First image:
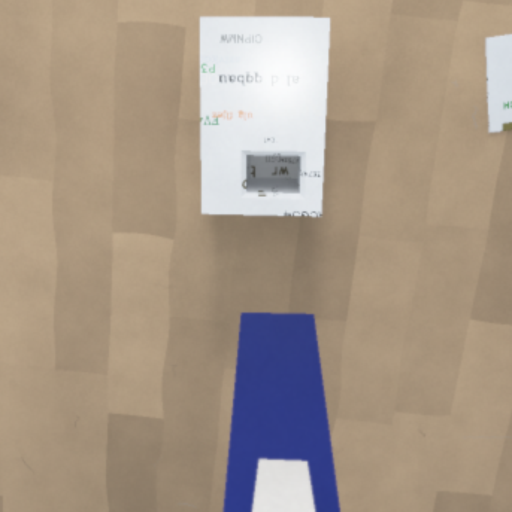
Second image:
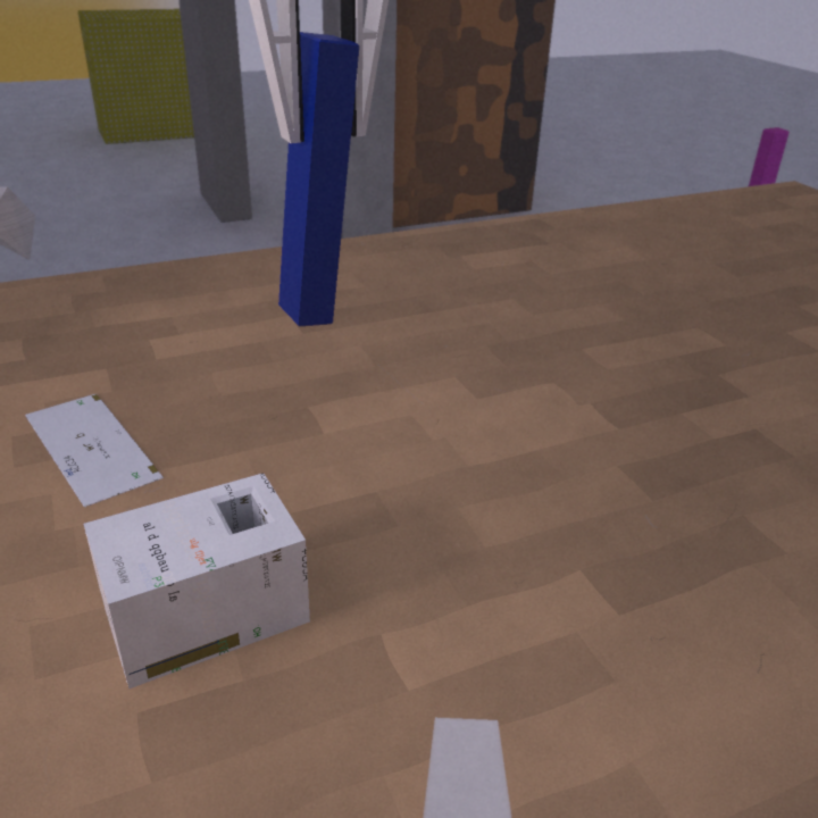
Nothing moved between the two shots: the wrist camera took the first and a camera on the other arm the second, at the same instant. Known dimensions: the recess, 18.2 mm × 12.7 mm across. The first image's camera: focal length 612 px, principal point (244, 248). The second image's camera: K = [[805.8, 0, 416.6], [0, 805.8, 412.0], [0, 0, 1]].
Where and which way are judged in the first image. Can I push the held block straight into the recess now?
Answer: No. Swing the held block's tail end 7° up in the image, pivoting on its tip. Move the held block 2.1 mm left and 27.5 mm up in the image. Then slide it straight in.
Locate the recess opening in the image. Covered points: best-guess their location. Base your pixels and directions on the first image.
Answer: (273, 175)
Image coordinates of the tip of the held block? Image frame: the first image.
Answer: (276, 333)
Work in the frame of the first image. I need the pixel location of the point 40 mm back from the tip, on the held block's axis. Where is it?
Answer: (279, 448)
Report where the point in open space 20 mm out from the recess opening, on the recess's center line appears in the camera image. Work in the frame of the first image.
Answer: (272, 185)
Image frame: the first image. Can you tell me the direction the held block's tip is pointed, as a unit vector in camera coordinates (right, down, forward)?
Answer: [0.04, -0.39, 0.92]
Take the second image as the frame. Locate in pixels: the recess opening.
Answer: (242, 509)
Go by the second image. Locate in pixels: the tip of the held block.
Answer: (305, 315)
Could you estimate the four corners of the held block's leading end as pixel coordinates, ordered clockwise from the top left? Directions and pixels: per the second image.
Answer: (280, 307), (310, 305), (330, 324), (299, 326)
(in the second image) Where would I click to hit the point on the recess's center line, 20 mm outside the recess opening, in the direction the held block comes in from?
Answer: (237, 463)
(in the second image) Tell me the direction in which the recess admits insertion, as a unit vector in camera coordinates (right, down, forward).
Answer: [-0.03, 0.84, 0.55]
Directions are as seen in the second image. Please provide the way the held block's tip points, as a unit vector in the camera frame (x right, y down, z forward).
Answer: [-0.14, 0.87, 0.47]
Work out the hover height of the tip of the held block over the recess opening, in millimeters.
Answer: 67.9 mm
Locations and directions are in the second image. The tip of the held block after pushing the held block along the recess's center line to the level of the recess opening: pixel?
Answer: (312, 484)
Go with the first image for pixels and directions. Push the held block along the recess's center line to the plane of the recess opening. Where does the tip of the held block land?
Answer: (278, 254)
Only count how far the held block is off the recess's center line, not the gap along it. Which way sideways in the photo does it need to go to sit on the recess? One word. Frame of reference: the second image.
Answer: left
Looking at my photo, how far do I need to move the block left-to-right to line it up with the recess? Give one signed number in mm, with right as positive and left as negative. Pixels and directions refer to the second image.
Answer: -25.4 mm
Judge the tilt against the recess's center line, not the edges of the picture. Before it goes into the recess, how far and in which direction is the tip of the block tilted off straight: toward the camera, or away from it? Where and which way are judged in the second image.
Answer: 3° toward the camera
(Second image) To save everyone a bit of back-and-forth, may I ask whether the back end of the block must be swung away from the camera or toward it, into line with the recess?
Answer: Toward
